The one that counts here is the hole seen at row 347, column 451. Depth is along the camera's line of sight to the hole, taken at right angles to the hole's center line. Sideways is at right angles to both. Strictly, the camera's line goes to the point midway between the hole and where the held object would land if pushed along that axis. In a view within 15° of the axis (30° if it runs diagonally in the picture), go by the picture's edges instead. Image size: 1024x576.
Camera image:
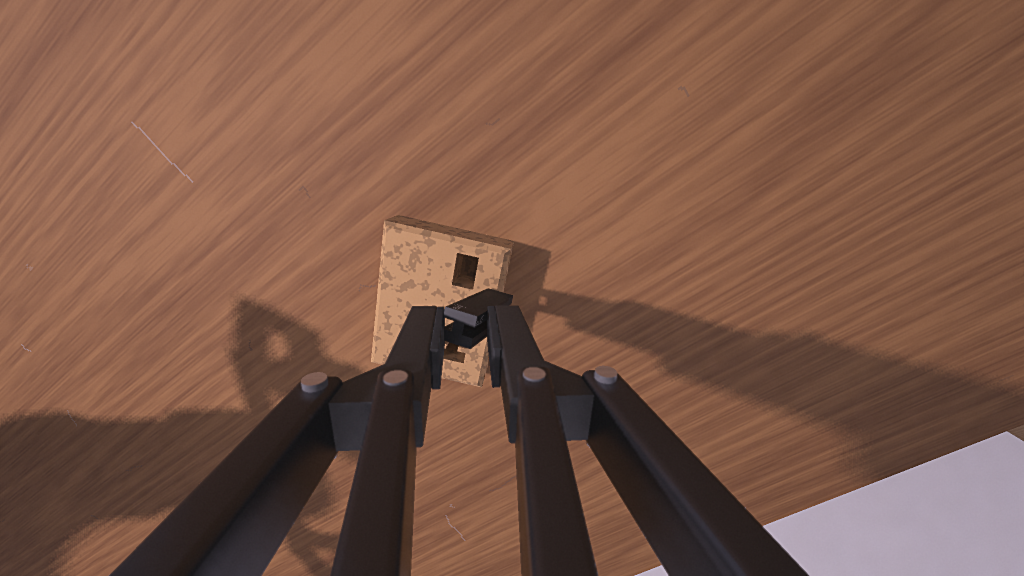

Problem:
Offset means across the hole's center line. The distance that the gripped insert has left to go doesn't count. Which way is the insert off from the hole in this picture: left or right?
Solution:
right
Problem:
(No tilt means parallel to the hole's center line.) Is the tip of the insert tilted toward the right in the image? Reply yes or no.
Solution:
yes
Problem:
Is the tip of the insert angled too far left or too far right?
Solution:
Too far right
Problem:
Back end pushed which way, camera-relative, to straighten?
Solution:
Away from the camera.
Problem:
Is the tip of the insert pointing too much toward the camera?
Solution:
No
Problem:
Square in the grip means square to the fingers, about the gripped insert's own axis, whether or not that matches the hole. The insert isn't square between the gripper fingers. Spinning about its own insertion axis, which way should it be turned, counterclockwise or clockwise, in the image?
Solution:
counterclockwise
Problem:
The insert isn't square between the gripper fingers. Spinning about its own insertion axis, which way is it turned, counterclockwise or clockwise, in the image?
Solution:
clockwise
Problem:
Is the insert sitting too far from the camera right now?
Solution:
No
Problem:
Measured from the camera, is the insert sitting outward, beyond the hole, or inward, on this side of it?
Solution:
Inward
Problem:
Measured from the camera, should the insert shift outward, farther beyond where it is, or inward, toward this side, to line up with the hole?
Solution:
Outward
